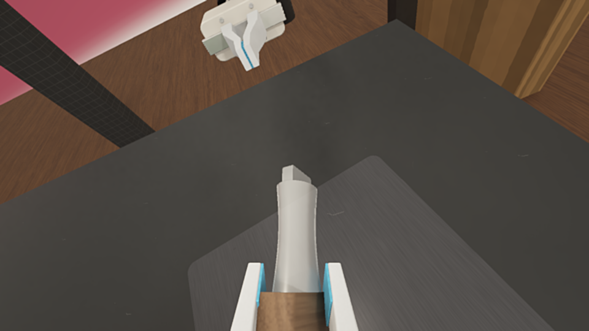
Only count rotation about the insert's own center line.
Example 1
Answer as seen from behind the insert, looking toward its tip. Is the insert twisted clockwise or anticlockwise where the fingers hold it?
Anticlockwise
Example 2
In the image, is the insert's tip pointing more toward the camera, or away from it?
Away
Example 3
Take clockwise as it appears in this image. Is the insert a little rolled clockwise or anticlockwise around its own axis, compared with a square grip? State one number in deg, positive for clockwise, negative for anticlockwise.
-31
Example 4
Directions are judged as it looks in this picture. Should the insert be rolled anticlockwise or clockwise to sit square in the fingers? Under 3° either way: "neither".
Clockwise
